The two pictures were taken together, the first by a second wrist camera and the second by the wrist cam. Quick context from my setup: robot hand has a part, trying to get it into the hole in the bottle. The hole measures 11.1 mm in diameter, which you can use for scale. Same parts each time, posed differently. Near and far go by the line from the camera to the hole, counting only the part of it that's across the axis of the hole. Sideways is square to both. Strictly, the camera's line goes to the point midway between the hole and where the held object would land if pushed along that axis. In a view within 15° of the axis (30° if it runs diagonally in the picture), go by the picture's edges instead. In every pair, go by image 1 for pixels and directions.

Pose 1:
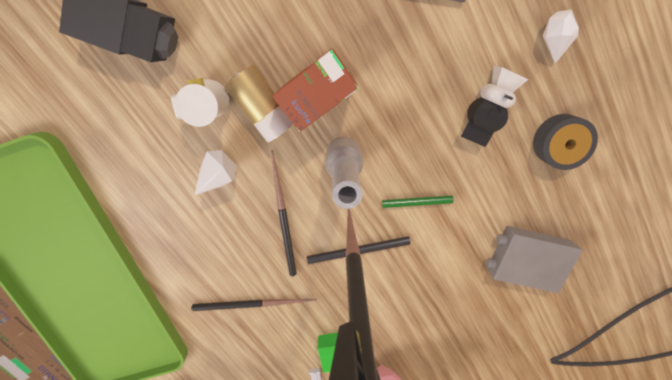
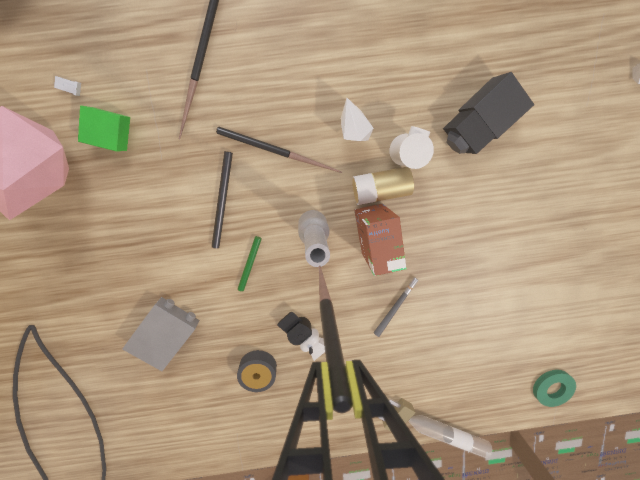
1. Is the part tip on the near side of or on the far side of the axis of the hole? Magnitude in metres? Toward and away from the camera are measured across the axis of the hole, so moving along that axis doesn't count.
0.000 m
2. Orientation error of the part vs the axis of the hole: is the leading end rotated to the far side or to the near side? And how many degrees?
0°

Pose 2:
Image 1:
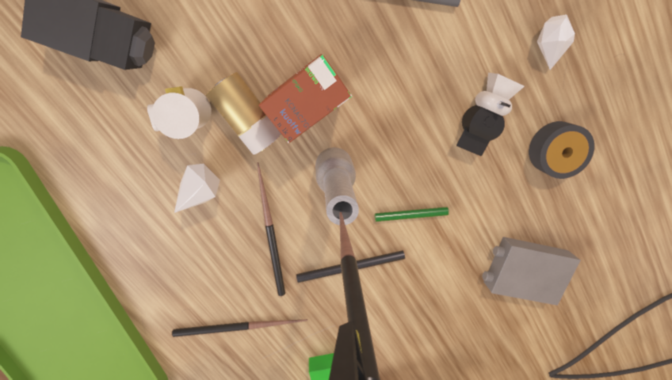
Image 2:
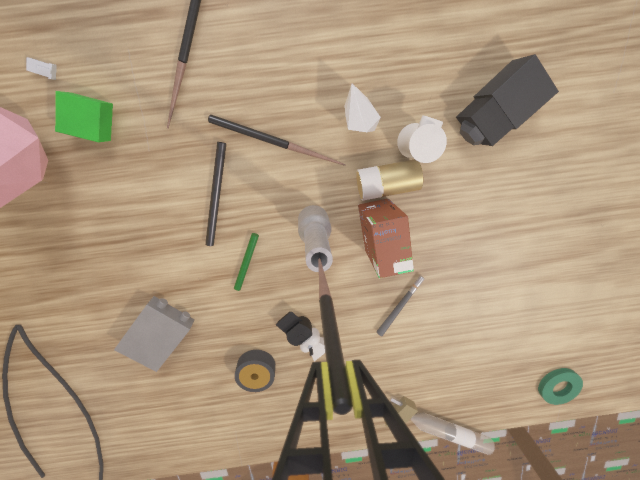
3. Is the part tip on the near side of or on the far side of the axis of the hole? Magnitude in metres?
0.000 m
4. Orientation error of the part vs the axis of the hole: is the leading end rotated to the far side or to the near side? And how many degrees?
0°

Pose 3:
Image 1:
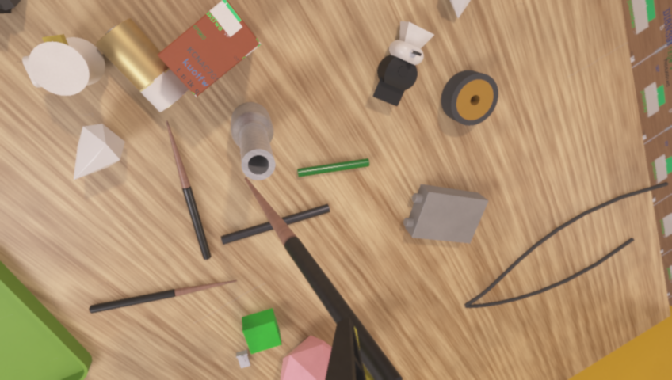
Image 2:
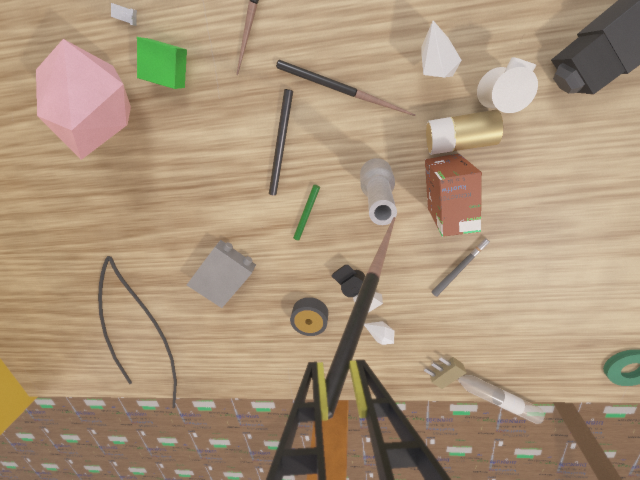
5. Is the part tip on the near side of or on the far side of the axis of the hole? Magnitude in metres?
near side, 0.002 m
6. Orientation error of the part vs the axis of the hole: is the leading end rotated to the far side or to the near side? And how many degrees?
near side, 10°

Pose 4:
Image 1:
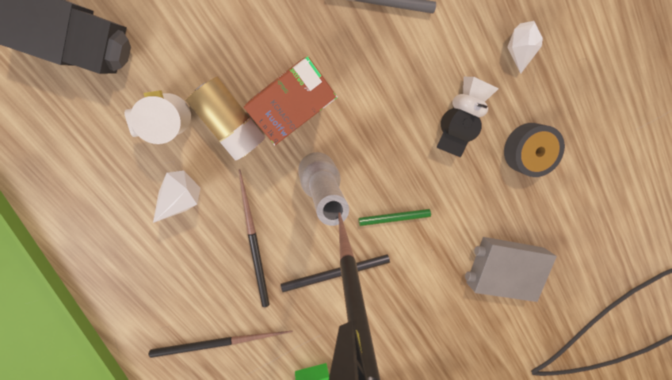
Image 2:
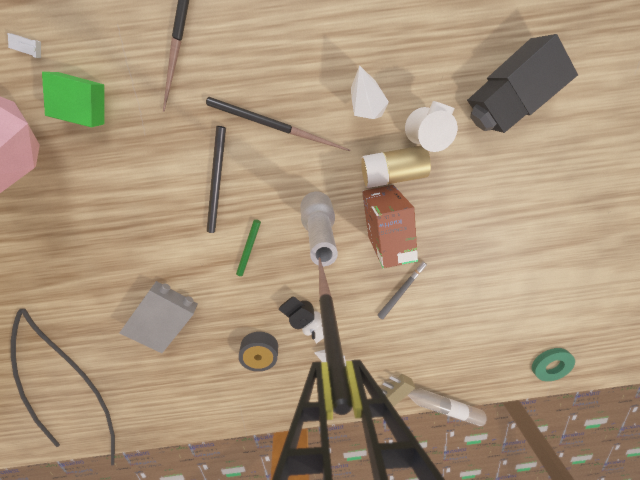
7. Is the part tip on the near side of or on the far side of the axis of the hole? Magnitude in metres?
far side, 0.003 m
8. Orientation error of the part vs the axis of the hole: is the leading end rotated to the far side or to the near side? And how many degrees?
near side, 1°

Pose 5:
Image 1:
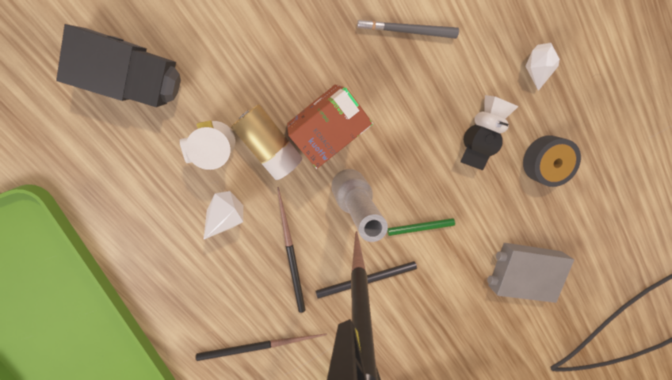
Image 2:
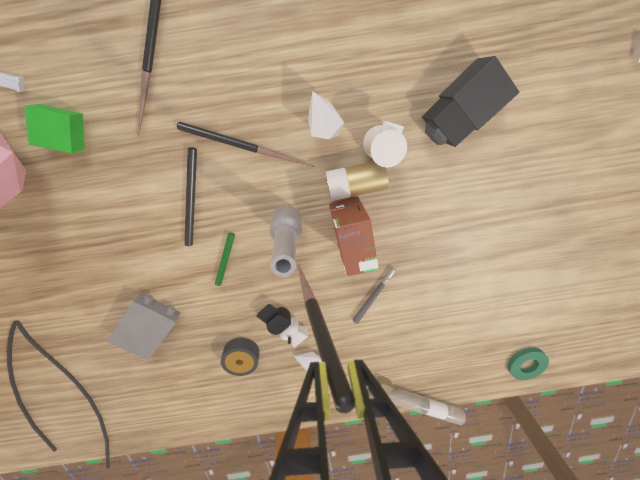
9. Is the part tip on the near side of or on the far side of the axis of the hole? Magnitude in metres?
near side, 0.011 m
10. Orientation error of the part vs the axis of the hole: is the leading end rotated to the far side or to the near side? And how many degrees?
far side, 8°

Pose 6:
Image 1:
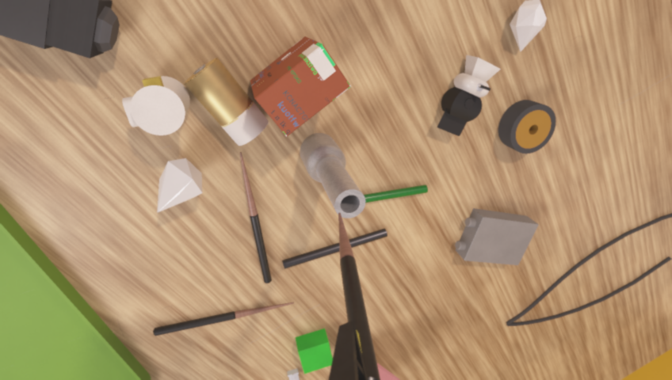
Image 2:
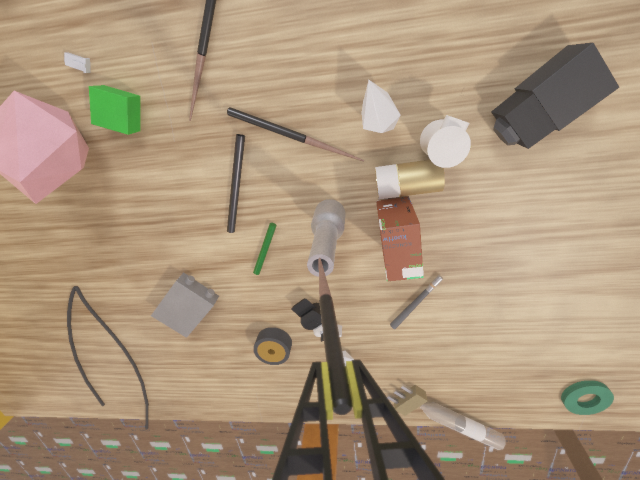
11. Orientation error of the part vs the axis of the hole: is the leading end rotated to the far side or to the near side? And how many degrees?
far side, 10°
